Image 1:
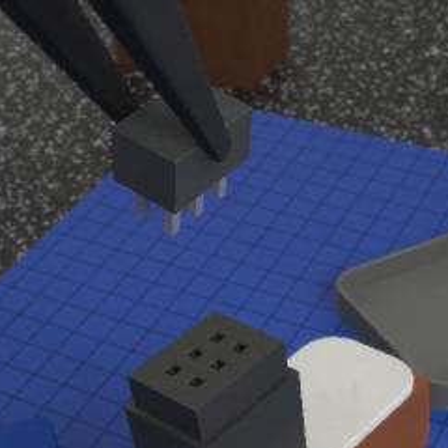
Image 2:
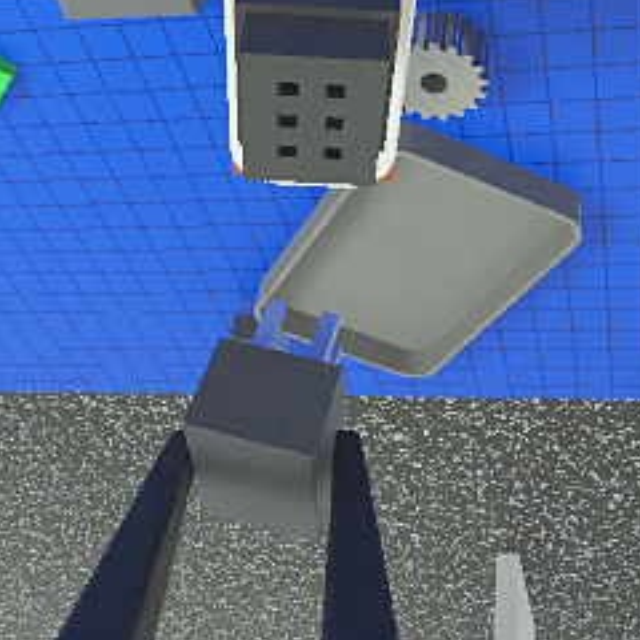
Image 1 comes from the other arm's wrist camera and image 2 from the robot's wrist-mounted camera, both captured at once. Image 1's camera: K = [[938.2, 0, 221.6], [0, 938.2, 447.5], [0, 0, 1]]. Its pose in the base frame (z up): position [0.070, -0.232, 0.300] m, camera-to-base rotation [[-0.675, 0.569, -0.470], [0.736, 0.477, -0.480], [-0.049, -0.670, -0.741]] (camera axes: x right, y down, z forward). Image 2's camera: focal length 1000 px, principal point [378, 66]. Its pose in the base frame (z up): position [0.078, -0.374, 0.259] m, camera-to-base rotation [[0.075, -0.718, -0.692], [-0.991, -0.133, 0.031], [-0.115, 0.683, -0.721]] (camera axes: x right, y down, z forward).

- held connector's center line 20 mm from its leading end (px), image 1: [182, 126]
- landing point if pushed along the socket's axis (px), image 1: [207, 351]

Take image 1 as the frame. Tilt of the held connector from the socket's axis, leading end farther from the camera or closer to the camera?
farther

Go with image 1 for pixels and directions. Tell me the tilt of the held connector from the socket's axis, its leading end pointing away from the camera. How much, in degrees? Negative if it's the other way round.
11.7
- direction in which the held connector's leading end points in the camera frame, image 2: [0.25, -0.65, 0.72]
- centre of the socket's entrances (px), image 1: [206, 358]
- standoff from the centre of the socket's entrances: 41.6 mm
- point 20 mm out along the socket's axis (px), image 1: [193, 291]

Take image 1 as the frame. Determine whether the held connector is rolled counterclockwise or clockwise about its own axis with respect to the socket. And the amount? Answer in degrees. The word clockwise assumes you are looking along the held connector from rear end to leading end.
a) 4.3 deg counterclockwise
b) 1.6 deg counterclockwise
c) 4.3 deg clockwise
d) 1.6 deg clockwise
a

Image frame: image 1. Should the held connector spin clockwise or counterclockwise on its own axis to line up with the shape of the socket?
clockwise
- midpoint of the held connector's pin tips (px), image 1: [181, 204]

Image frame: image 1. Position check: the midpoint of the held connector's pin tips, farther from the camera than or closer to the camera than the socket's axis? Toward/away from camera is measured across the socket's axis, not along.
farther

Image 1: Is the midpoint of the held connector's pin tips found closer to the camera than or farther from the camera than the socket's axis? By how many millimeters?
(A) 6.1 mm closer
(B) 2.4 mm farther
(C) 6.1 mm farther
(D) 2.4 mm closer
B
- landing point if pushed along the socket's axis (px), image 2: [319, 132]
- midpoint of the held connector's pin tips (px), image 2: [306, 343]

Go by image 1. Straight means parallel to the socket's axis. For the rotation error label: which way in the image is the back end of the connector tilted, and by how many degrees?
Right, 9.0°

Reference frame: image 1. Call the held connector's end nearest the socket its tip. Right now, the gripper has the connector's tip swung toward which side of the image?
Left
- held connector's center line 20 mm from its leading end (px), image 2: [260, 471]
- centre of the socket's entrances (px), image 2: [311, 124]

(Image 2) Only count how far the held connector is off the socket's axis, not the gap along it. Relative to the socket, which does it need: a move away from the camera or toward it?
toward

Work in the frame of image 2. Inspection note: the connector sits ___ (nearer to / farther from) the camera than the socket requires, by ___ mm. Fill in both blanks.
Farther from, 2.1 mm
